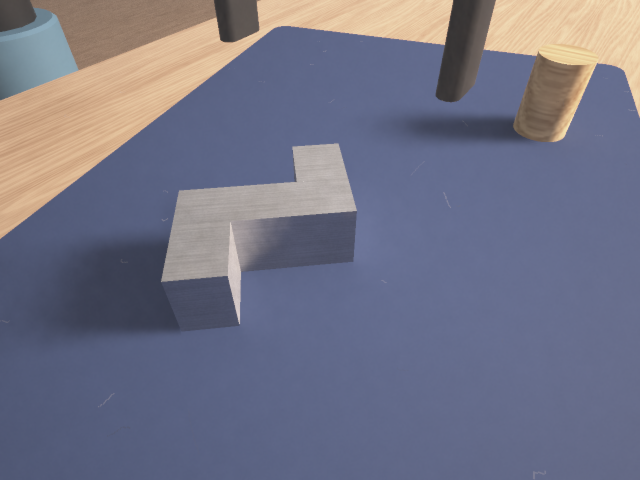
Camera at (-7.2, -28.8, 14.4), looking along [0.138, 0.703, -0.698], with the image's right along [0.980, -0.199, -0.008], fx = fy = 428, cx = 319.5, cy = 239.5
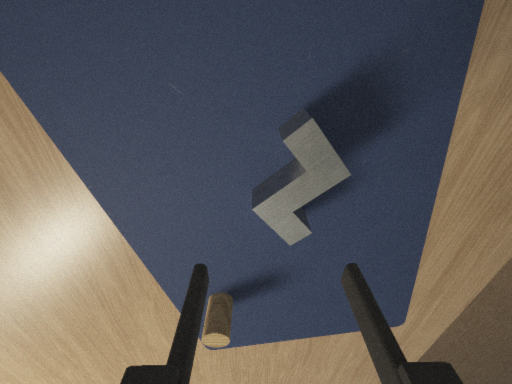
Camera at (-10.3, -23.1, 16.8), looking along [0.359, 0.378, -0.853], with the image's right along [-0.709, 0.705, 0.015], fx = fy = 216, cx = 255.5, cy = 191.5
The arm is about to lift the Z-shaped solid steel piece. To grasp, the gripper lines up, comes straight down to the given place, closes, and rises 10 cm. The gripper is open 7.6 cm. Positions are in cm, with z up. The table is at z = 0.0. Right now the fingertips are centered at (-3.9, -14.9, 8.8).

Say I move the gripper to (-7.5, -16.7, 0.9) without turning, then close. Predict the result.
A finger hits the Z-shaped solid steel piece on the way in.

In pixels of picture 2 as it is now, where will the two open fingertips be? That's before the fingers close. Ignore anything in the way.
(235, 156) and (331, 156)

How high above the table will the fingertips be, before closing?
0.9 cm

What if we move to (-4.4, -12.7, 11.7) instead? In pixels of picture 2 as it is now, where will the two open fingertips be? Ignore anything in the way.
(239, 340) and (395, 339)

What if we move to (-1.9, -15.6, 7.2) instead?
(183, 262) and (300, 262)

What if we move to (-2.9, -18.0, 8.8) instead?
(148, 256) and (292, 255)

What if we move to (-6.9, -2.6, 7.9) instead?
(361, 319) and (459, 318)

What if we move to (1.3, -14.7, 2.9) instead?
(184, 246) and (269, 246)

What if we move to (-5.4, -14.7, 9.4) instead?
(226, 272) and (371, 272)
